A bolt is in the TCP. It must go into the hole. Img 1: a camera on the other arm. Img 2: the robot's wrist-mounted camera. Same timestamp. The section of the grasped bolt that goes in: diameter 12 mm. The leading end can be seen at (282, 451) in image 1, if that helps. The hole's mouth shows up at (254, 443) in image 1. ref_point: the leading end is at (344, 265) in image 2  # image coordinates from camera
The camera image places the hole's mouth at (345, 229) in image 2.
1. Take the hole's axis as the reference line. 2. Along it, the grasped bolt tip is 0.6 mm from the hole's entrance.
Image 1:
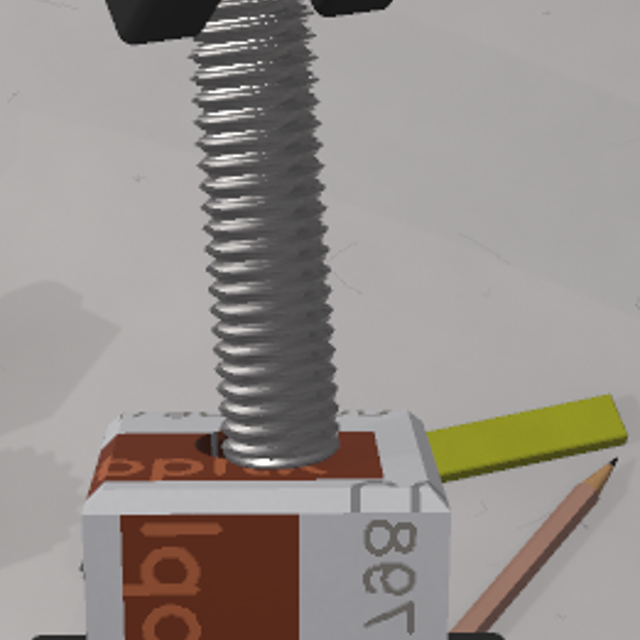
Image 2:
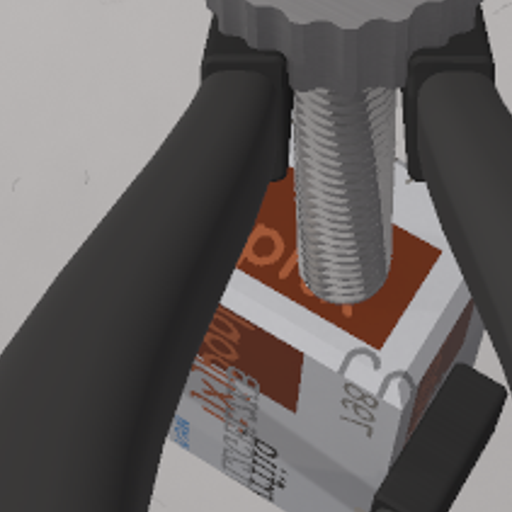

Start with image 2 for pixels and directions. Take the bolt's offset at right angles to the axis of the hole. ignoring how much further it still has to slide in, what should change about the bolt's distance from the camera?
make it farther

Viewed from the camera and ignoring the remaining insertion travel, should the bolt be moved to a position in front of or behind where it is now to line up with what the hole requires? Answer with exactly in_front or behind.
behind

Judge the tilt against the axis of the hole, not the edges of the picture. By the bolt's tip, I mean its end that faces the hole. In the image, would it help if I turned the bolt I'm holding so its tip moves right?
No

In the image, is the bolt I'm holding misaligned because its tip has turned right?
Yes
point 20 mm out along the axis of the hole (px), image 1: (253, 247)
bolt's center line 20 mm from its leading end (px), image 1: (267, 252)
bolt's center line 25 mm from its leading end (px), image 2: (344, 160)
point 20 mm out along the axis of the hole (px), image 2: (357, 146)
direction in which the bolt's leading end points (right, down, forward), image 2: [0.00, 0.65, 0.76]
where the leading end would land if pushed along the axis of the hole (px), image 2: (344, 267)
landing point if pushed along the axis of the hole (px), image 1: (282, 457)
